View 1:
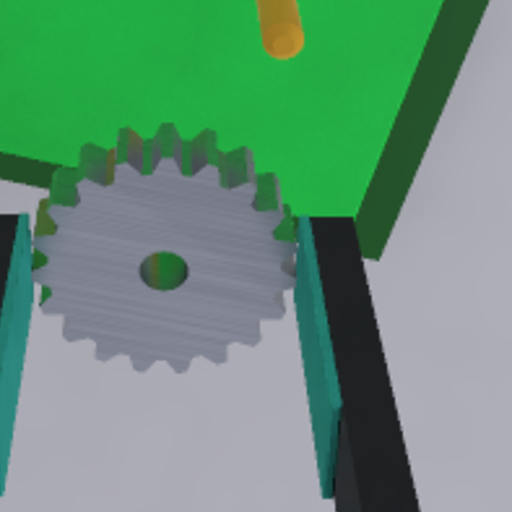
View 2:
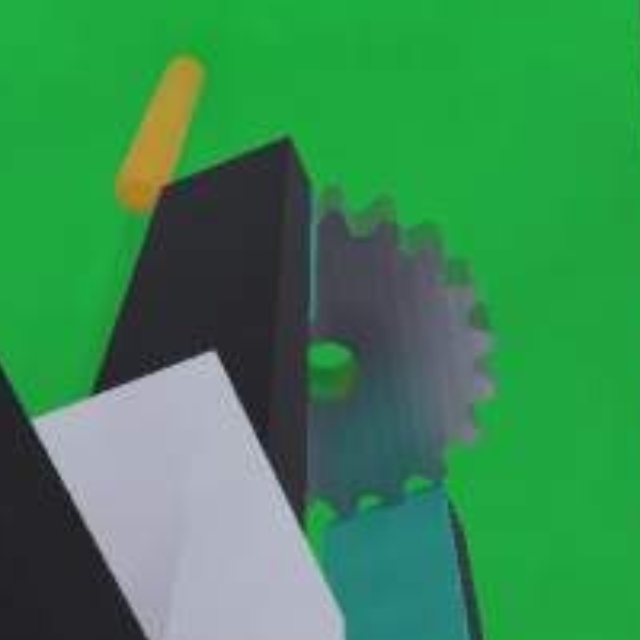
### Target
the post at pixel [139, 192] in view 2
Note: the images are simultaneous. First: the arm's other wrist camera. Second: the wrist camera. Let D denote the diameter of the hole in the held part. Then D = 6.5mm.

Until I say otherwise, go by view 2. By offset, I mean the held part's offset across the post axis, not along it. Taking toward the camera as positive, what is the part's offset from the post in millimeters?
-5.6 mm
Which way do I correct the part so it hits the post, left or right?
left
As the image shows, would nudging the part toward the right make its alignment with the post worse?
Yes
